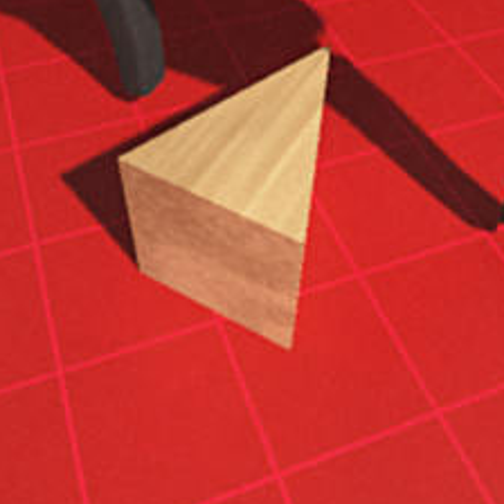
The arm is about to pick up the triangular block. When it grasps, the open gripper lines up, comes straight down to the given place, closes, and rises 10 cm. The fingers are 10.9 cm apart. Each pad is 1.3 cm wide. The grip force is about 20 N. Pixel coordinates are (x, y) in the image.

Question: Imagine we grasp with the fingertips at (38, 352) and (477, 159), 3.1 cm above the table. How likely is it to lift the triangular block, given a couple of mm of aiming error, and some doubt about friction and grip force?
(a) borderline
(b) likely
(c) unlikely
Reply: a
